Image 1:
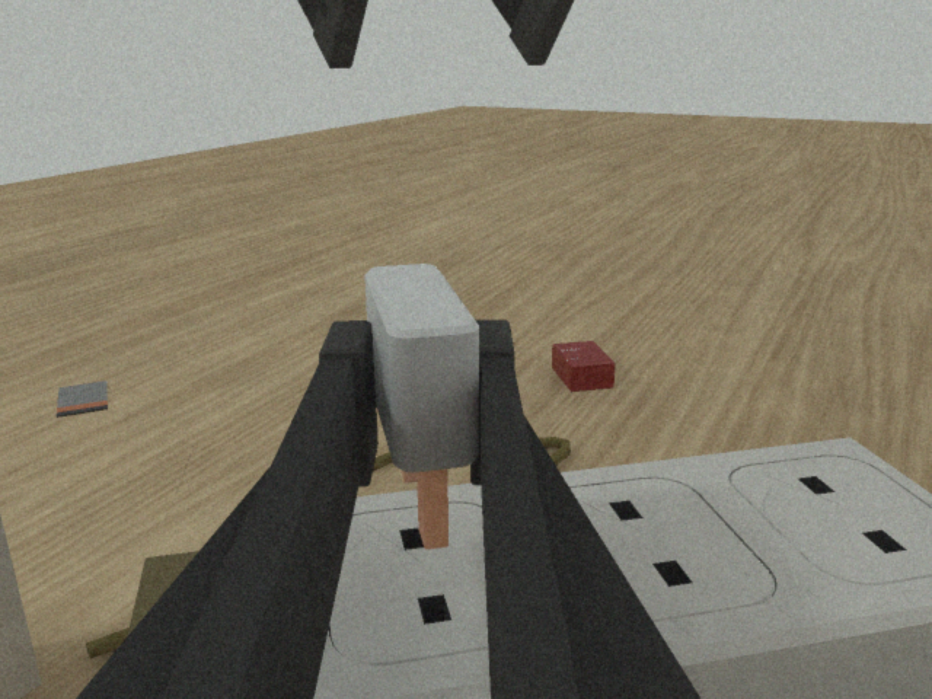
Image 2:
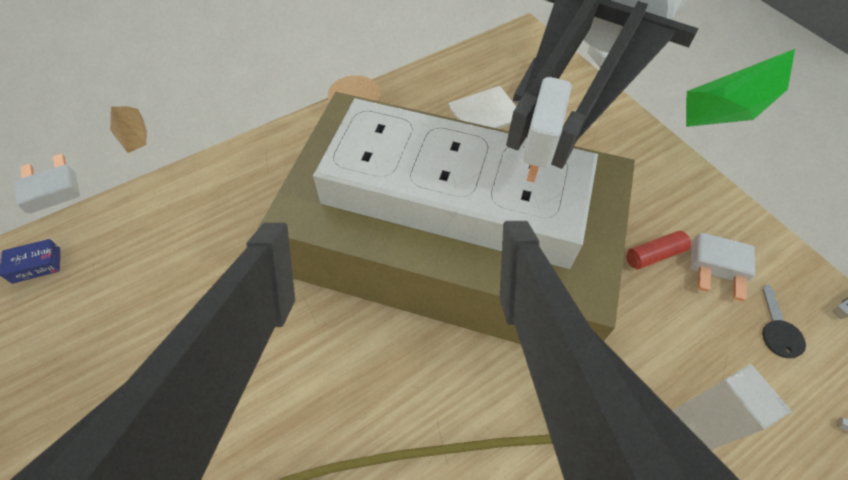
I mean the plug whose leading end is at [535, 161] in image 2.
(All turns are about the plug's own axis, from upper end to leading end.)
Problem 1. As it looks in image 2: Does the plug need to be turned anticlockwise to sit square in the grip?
no

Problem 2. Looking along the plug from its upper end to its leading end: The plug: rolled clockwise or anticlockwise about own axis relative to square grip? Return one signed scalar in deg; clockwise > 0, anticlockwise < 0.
-12.2

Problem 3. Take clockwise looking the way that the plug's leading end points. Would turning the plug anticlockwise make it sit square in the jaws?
no
